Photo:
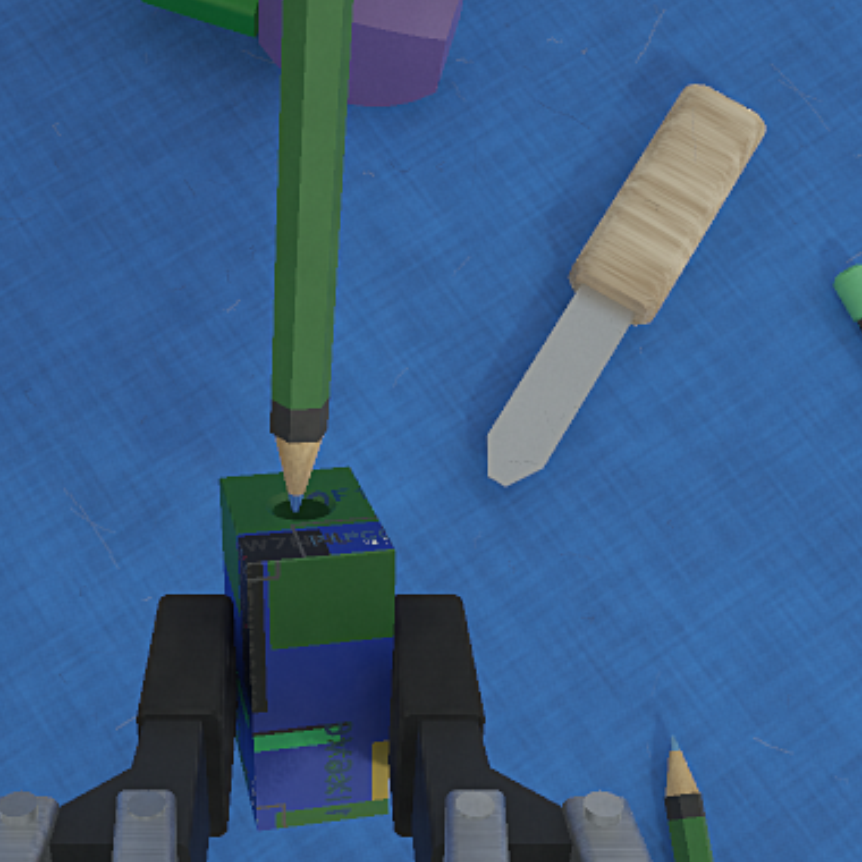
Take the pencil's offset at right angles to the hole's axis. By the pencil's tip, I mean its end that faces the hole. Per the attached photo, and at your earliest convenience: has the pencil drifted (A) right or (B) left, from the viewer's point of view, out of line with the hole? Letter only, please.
B

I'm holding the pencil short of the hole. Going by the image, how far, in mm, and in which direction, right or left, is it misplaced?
0.8 mm, left

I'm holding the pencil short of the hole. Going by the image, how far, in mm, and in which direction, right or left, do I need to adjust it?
0.8 mm, right

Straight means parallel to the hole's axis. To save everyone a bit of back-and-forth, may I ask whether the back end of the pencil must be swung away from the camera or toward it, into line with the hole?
Away

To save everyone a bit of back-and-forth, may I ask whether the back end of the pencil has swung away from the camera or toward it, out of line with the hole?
Toward

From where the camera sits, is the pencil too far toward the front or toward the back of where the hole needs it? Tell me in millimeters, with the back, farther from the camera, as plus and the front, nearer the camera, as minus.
-6.2 mm

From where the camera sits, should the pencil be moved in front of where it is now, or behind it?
behind

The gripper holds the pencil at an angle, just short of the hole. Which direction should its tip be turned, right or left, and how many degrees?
Right, 3 degrees

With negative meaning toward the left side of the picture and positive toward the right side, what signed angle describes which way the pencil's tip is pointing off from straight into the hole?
-3°
